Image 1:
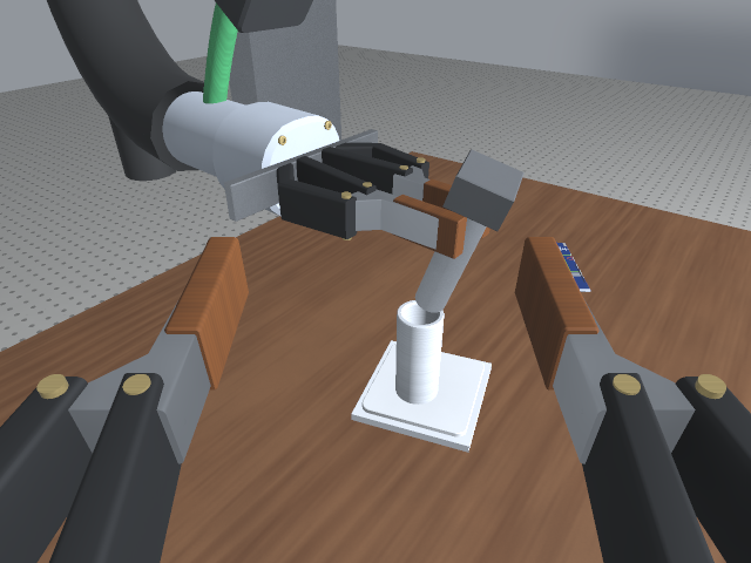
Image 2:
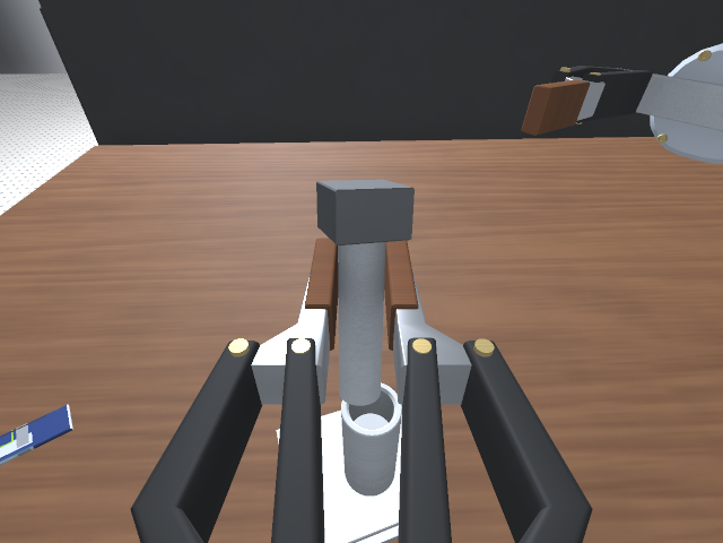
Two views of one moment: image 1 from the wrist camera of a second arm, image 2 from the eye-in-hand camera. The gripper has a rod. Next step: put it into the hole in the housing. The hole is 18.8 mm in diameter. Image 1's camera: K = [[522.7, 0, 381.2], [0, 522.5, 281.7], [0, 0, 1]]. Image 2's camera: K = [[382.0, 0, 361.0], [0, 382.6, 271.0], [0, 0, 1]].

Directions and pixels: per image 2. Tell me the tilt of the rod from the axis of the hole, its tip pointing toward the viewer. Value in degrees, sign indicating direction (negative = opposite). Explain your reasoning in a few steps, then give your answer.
If it were straight, the rod would be seen about 33° from end-on
It's seen about 53° from end-on
Its upper end leans 53 - 33 = 20° away from the viewer, so its tip points toward the viewer
=> +20
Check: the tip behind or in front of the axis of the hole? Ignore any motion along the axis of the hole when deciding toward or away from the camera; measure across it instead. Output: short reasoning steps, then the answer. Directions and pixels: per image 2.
Image 2: tip at (359, 395), hole at (371, 406)
Image 1: tip at (429, 302), hole at (420, 312)
Let g be the gap along the axis, d the offset away from image 2's camera, and s the offset to the right in image 2
s ≈ -4.9 mm
In image 2 it looks 4.1 mm out along the axis: 0.53 g + 0.85 d + 0.02 s = 4.1
In image 1 it looks 5.7 mm out along the axis: 0.81 g - 0.33 d - 0.49 s = 5.7
Solving: g = 4.9 mm, d = 1.9 mm
=> behind
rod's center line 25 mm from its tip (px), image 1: (444, 270)
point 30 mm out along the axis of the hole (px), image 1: (422, 264)
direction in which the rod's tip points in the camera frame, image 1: [-0.25, 0.67, 0.69]
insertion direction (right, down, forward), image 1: [0.00, 0.84, 0.54]
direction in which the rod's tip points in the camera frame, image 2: [-0.01, 0.94, 0.33]
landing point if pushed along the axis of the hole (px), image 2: (359, 402)
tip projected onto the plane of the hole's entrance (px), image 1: (428, 310)
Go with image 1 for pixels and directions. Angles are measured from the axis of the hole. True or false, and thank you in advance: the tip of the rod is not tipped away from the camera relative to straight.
False
